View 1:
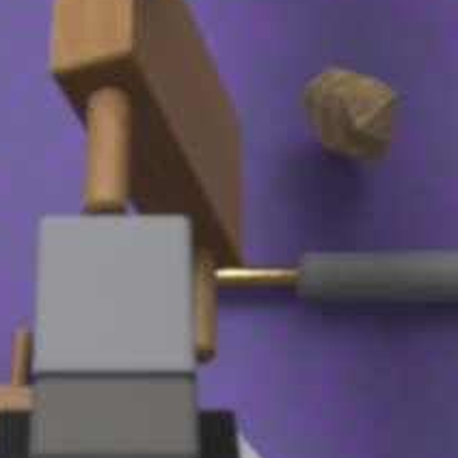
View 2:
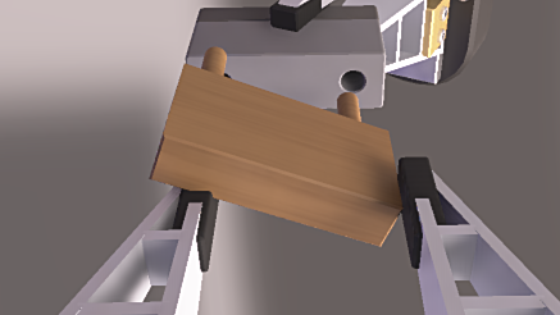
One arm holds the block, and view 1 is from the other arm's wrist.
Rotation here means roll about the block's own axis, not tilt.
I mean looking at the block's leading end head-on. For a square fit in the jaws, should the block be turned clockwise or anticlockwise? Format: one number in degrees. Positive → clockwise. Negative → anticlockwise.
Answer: 22.0

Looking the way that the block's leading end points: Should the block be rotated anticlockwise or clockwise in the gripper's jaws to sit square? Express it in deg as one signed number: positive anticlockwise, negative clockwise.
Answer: 22.0

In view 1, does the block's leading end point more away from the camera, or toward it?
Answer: Toward

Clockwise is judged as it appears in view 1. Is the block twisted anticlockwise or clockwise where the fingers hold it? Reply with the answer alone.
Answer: Anticlockwise
